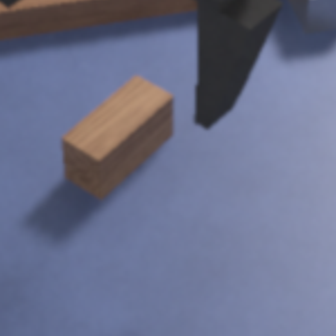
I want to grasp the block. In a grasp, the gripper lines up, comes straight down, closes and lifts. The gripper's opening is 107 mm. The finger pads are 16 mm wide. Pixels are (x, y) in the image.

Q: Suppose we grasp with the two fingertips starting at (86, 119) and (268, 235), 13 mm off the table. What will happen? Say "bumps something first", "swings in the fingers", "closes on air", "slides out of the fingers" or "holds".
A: holds
